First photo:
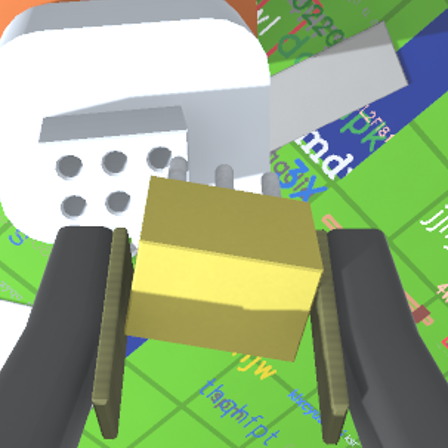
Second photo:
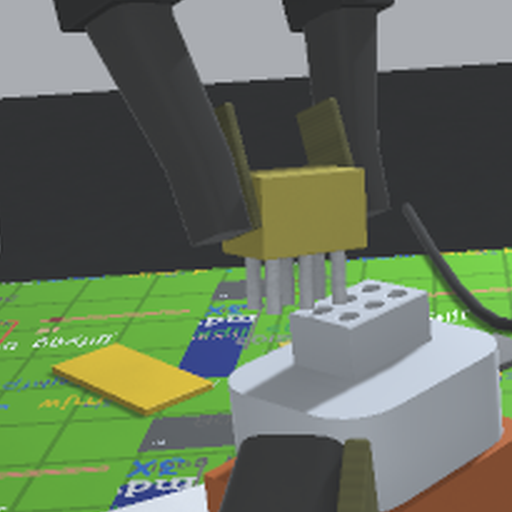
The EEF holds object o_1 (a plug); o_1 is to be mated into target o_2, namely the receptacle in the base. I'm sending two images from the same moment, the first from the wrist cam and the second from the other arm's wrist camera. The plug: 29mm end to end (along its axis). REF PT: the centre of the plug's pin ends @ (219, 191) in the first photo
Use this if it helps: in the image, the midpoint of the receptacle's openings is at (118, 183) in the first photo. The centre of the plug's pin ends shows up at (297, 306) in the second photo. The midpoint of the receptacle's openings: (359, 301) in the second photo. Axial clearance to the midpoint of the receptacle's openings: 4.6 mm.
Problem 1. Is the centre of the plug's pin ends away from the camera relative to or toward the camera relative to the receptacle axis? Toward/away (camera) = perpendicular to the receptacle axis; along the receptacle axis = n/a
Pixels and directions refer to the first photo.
away
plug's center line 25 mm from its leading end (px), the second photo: (292, 188)
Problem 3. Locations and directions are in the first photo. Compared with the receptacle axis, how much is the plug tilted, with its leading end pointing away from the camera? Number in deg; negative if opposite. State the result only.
-3
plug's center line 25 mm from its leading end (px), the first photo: (220, 287)
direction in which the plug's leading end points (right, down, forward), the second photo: [0.03, 1.00, 0.09]
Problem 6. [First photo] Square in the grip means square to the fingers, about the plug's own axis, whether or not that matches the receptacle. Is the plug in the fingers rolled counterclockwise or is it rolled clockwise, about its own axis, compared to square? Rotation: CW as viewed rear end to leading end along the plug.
clockwise
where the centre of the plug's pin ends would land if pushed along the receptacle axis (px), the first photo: (215, 178)
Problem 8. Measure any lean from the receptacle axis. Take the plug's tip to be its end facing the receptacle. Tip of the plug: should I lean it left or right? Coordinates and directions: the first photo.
Left.
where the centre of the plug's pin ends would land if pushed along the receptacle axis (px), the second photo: (299, 326)
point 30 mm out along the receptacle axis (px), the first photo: (123, 283)
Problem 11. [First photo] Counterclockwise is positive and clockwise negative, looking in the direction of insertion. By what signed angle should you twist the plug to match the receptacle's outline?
+12°
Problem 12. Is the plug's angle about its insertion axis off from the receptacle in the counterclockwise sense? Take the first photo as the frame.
No.
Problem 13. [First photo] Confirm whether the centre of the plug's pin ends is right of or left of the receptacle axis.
right
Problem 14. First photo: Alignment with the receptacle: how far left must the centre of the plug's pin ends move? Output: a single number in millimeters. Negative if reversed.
17.4
